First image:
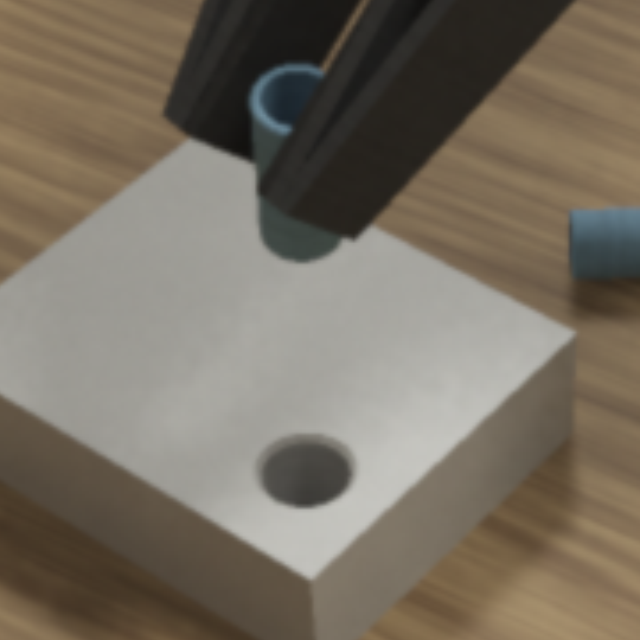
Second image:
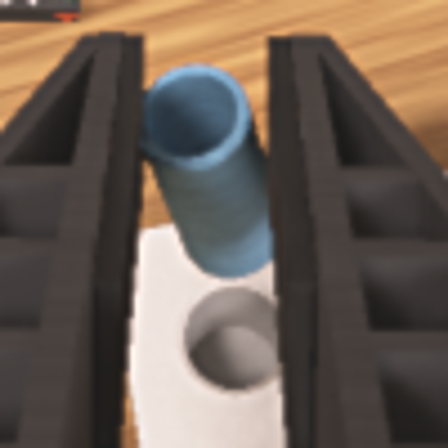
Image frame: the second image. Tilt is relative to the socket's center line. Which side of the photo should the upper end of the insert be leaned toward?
The right.
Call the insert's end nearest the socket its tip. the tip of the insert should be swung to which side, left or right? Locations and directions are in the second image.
left
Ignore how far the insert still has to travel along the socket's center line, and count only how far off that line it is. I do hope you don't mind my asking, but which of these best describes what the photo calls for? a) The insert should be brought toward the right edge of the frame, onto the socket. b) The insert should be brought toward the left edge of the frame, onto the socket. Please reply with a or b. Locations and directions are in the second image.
a
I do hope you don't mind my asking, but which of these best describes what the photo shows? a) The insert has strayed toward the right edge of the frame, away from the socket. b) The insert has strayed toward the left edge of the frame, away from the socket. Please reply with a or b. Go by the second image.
b
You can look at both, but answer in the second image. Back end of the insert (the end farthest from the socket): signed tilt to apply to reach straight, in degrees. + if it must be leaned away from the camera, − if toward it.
-5.0°
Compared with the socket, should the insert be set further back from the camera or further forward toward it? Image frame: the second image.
Further back
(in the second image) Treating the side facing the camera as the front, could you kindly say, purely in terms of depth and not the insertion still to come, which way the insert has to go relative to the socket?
Toward the back
